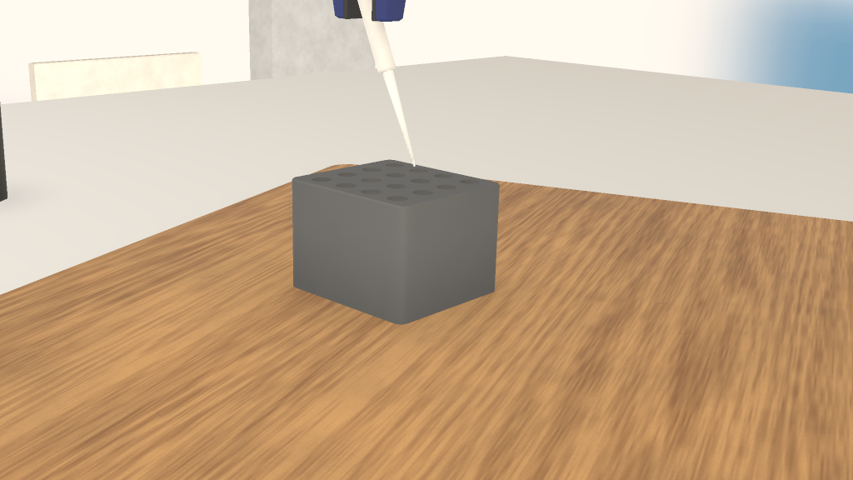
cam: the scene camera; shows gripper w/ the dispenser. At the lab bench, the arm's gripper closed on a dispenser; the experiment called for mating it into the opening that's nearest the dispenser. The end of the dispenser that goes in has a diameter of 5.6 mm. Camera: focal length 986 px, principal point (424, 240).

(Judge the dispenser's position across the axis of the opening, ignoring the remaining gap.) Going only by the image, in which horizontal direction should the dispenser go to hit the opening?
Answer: Rightward
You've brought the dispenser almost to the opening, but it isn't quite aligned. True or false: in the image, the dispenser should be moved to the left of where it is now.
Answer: False
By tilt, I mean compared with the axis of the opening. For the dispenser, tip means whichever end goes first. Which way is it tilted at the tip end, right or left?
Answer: right
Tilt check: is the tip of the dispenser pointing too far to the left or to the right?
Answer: right
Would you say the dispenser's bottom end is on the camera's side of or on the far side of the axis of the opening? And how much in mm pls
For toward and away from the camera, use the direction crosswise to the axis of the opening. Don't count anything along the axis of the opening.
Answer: Hard to tell from this view: somewhere between 7.0 mm to the camera's side and 4.0 mm to the far side. A closer look or another angle would help.
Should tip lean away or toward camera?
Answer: away
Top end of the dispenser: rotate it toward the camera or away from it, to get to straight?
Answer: Toward
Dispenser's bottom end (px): (414, 166)
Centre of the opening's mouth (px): (418, 170)
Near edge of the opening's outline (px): (418, 172)
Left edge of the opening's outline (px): (409, 170)
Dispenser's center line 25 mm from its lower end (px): (401, 118)
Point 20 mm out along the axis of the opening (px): (419, 131)
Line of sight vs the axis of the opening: 77.7 degrees
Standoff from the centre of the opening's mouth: 2.8 mm
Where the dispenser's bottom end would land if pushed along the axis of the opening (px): (414, 171)
